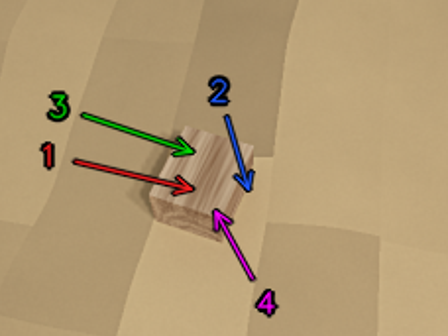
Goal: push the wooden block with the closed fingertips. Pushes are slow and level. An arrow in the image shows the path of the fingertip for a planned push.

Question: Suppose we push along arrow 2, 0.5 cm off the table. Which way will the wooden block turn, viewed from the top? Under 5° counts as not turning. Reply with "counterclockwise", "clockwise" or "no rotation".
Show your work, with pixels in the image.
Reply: The push goes from [226, 116] to [248, 189].
In the image, it goes mostly down.
The center of mass is at [203, 183]. Projected to the push's height, it's at [204, 188].
The push's line passes right of the center of mass.
Pushing down, right of the center of mass, turns it clockwise.
Answer: clockwise
